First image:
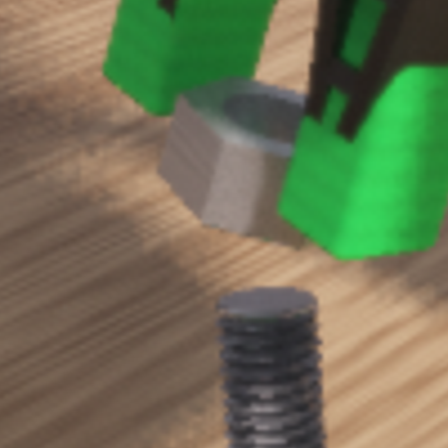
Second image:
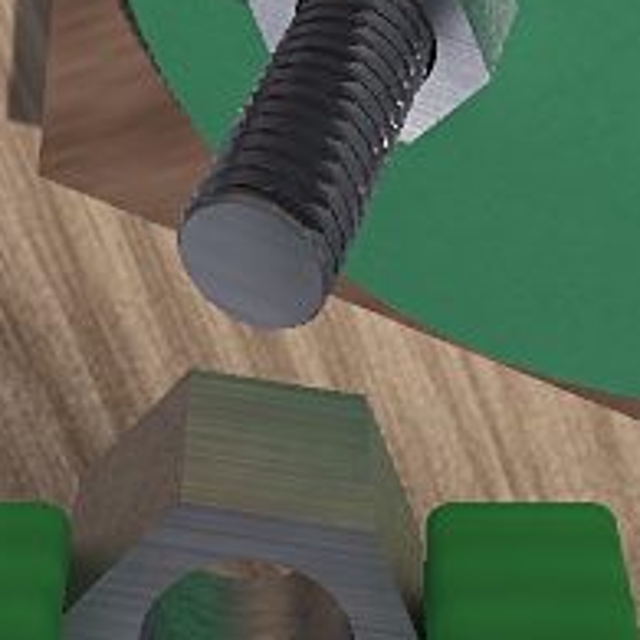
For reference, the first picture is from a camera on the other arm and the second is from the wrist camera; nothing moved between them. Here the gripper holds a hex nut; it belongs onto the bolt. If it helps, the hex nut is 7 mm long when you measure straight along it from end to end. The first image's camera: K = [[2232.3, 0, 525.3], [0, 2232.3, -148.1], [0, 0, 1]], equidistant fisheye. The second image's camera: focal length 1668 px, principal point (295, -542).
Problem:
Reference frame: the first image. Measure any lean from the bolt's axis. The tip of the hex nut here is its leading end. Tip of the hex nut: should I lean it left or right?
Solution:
Right.
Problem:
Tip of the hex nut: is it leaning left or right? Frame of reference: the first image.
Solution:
Left.
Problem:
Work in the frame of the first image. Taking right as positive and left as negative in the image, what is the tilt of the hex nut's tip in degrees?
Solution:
-17°
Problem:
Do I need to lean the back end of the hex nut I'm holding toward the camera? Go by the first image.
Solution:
No.
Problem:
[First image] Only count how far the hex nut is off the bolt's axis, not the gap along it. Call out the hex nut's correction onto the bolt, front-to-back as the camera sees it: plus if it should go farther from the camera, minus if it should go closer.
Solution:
+4.7 mm
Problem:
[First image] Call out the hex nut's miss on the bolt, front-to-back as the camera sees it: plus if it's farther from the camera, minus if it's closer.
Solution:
-4.7 mm
